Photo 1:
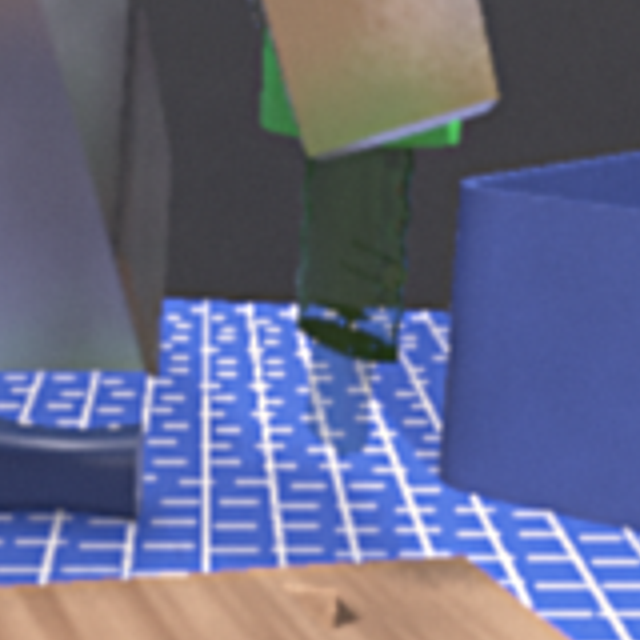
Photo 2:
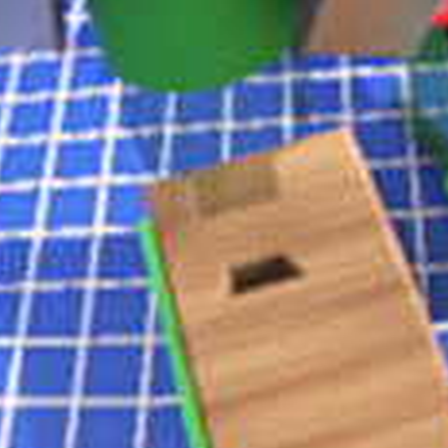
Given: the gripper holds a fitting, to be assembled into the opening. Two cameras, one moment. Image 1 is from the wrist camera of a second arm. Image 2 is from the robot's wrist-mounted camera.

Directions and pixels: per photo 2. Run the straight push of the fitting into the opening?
Yes. It's lined up and straight, so slide it straight in.
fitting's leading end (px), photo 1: (338, 442)
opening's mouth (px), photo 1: (327, 605)
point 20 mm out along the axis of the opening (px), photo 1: (337, 442)
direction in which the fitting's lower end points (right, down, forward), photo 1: [-0.06, 0.94, 0.34]
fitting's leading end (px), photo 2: (238, 199)
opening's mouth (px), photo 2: (257, 272)
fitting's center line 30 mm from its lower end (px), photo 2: (207, 56)
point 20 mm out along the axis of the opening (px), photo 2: (241, 199)
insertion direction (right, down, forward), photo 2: [0.22, 0.61, 0.76]
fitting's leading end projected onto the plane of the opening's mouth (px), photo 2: (255, 272)
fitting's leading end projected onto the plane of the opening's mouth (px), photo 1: (328, 604)
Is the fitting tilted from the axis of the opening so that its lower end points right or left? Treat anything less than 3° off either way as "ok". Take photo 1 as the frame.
ok
